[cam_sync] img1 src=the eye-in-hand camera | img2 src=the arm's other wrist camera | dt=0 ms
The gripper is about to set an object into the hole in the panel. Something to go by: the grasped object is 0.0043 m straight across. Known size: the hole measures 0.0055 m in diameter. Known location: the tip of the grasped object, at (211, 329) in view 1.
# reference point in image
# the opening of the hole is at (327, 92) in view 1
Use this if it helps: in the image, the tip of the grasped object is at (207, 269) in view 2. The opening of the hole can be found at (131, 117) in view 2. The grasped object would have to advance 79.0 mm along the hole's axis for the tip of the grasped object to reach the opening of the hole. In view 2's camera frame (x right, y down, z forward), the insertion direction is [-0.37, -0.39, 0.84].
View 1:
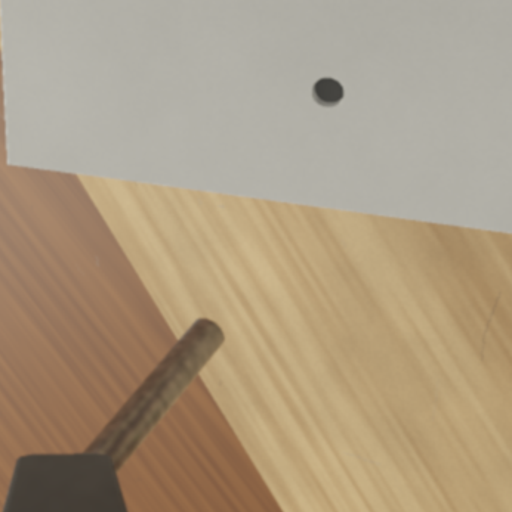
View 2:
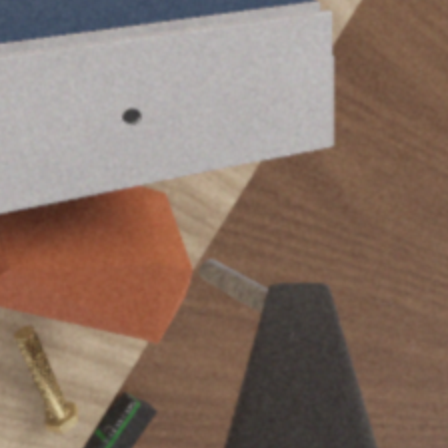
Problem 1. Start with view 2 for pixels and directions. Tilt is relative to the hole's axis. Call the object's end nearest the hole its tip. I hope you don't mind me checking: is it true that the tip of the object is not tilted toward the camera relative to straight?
Yes

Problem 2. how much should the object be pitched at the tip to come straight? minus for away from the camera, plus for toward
+7°

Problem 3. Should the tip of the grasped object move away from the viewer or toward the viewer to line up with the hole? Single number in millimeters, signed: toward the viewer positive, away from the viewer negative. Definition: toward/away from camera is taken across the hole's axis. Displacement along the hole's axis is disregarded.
-0.6

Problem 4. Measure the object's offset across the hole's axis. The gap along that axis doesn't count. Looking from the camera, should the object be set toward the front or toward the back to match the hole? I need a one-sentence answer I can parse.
It should be set toward the back.

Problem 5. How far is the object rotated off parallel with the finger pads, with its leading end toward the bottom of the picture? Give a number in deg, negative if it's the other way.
13
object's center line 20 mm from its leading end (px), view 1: (118, 440)
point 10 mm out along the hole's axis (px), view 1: (317, 113)
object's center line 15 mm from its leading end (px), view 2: (249, 292)
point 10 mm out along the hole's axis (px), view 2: (138, 131)
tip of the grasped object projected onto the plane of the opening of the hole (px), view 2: (132, 114)
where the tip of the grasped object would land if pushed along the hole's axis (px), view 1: (326, 96)

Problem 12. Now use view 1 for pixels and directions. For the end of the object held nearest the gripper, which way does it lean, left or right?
left

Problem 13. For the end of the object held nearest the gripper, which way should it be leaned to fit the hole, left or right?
right
